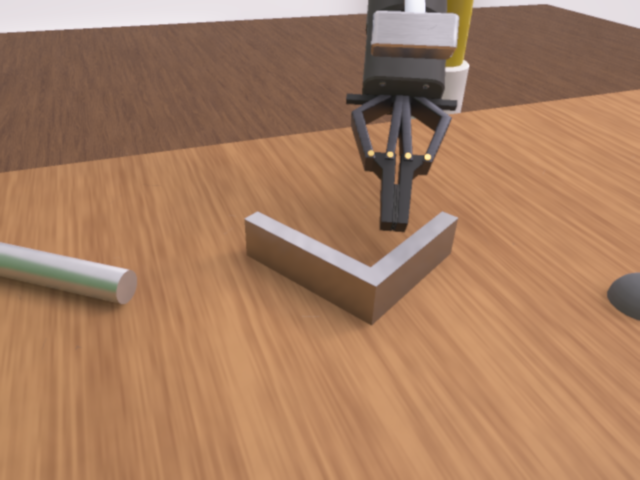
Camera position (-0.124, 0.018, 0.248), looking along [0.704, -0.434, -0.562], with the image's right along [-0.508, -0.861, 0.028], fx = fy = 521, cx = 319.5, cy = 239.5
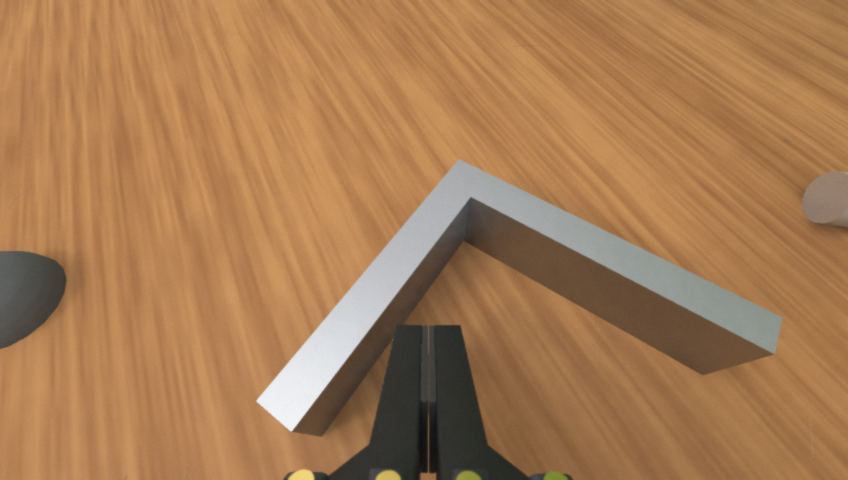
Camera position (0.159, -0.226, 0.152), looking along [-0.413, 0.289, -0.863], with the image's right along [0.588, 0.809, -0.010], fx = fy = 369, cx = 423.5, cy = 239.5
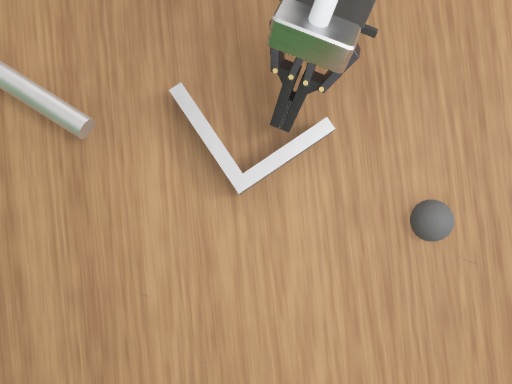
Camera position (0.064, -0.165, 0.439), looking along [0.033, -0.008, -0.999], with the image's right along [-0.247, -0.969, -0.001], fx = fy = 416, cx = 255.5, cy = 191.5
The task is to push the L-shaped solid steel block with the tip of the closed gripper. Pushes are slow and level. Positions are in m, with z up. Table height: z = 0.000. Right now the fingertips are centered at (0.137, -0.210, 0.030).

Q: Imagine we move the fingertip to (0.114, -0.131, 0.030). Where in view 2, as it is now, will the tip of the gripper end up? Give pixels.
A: (548, 194)

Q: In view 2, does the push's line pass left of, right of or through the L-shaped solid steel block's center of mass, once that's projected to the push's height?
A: Through it

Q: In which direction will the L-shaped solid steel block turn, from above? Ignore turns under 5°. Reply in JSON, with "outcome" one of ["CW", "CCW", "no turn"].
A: {"outcome": "no turn"}

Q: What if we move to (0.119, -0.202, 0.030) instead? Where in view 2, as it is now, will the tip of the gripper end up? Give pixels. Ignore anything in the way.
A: (415, 301)
